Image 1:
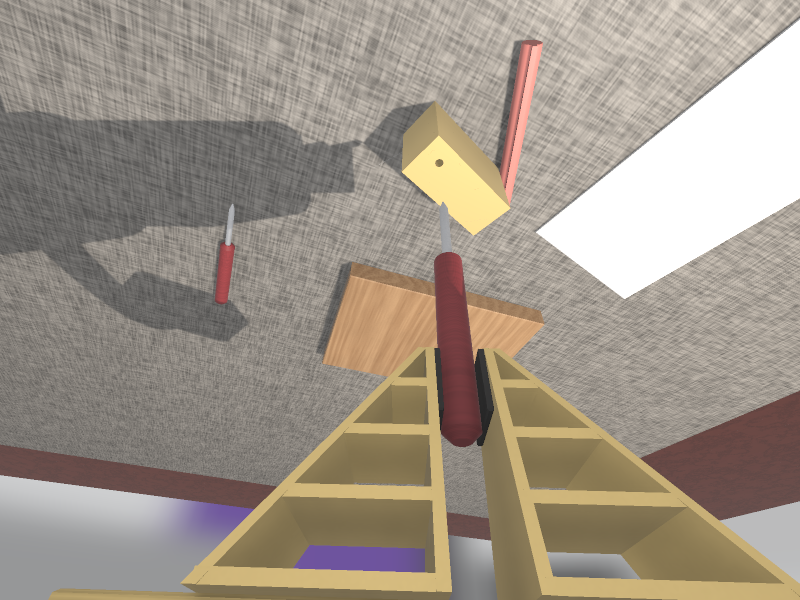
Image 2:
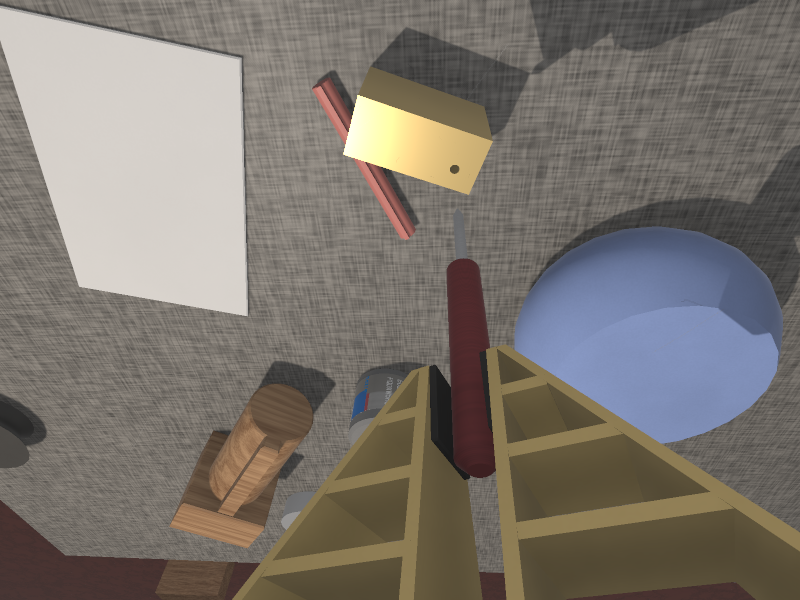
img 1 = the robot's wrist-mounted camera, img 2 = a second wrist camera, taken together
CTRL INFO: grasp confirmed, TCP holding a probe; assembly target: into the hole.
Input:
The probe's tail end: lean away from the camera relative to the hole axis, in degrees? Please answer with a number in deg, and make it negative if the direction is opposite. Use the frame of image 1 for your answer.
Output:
0
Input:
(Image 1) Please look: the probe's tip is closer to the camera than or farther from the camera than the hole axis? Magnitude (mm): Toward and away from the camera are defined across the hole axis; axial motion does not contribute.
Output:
0 mm
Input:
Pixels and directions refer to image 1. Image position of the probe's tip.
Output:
(442, 202)
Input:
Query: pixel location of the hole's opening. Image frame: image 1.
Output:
(439, 163)
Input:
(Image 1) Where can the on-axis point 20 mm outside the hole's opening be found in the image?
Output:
(441, 189)
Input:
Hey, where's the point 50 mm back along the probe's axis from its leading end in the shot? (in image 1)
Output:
(451, 309)
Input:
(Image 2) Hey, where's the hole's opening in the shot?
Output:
(454, 169)
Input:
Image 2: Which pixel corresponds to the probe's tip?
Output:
(457, 208)
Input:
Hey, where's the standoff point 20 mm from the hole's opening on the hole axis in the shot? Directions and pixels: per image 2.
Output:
(456, 196)
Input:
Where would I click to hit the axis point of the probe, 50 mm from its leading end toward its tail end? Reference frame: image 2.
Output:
(467, 321)
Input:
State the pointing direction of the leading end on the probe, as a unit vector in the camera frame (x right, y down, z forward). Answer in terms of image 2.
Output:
[0.05, -0.63, 0.78]
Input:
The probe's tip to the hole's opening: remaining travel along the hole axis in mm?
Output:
28 mm
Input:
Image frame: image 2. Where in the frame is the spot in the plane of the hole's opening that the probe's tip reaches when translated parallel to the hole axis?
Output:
(454, 169)
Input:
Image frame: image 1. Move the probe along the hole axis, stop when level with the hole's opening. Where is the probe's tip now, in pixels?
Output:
(439, 163)
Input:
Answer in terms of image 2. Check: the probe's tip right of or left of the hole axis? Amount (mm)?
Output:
0 mm
